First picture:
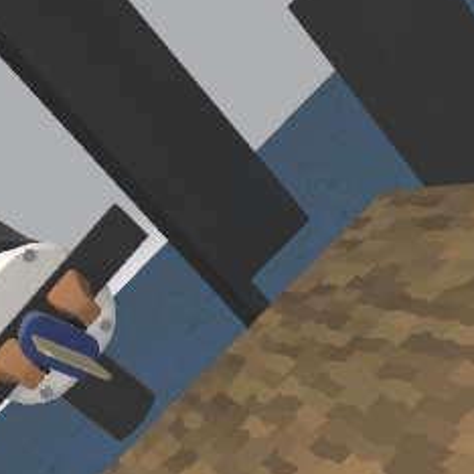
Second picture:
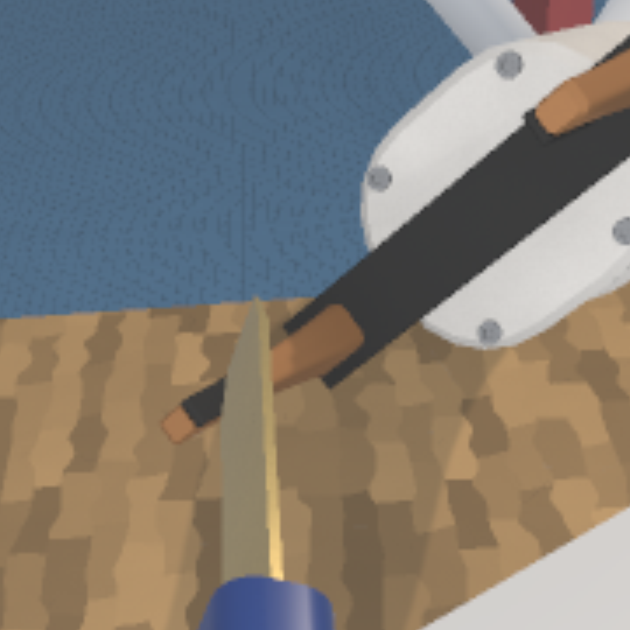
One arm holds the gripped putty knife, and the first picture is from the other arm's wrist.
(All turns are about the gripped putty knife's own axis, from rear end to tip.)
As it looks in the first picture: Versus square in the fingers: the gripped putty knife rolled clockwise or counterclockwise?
counterclockwise

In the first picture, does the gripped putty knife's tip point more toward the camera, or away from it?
toward

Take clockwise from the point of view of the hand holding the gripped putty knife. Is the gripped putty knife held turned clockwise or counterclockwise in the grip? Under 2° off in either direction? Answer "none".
clockwise

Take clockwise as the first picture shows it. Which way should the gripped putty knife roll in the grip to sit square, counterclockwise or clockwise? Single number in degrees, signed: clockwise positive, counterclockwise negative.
+19
